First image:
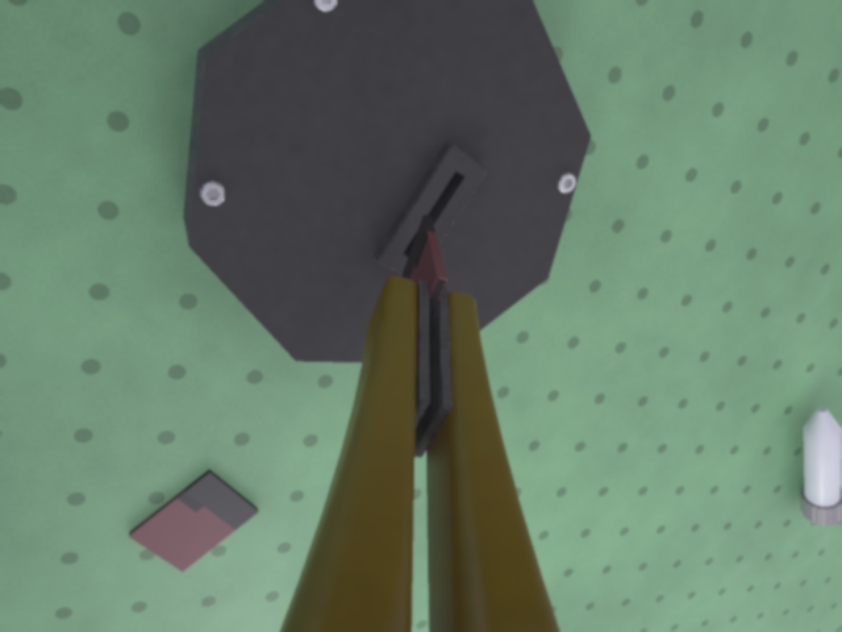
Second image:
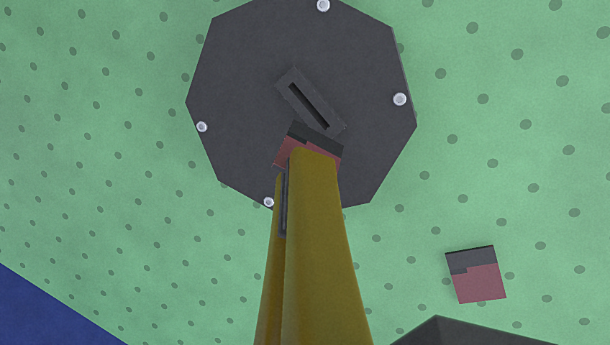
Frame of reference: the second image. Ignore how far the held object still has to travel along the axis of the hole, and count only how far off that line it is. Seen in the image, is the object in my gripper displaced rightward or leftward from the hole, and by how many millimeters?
Rightward, 5.7 mm
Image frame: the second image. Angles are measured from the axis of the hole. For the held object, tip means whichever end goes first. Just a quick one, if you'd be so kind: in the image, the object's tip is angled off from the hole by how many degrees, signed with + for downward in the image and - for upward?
-16.7°
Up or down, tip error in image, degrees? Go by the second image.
Up 16.7°
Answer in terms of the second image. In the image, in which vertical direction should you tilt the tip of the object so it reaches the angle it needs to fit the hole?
Down
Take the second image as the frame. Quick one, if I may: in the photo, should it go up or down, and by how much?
Up, 10.1 mm
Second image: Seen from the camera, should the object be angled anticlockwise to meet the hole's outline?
No
